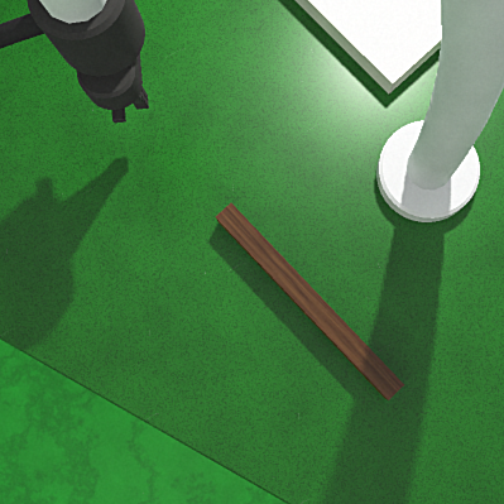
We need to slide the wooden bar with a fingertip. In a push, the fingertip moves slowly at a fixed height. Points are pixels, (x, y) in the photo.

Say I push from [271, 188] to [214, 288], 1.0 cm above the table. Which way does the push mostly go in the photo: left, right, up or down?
down

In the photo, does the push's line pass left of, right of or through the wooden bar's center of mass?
Left of it

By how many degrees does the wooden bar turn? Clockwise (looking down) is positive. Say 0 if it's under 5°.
-31
